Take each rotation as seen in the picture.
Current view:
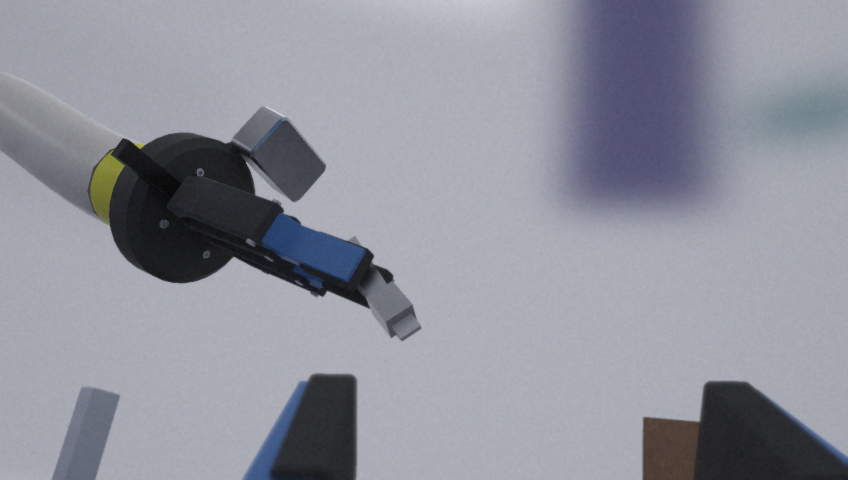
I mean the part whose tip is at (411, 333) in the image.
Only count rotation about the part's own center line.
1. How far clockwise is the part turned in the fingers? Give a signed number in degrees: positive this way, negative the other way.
16
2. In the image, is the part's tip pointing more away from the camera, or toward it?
Toward
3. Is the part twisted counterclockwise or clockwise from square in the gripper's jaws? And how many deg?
Clockwise, 16°
